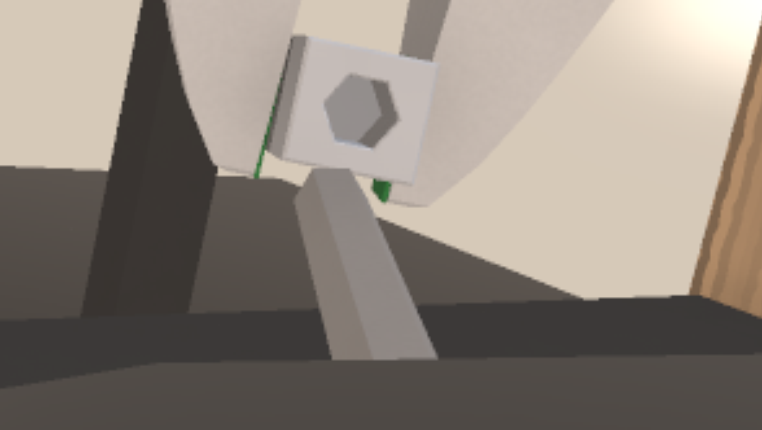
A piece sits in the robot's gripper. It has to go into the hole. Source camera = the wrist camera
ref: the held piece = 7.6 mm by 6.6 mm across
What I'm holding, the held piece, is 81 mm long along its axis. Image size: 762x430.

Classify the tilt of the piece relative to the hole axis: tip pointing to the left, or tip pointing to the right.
right

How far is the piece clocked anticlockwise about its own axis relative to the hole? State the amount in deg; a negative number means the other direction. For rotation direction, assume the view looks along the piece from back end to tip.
12.6

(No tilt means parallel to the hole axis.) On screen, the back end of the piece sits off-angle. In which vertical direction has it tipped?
Down

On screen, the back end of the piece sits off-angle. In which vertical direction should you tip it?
Up

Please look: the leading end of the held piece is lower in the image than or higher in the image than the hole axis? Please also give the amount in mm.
lower, 8.4 mm
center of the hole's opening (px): [361, 112]
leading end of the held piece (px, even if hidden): [330, 198]
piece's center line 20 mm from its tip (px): [348, 250]
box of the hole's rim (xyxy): [325, 76, 397, 147]

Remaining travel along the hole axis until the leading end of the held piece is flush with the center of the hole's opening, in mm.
Can't tell exactly from nearly end-on: about 3 to 21 mm. A look from the side would help.
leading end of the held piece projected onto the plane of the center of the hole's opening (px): [317, 190]
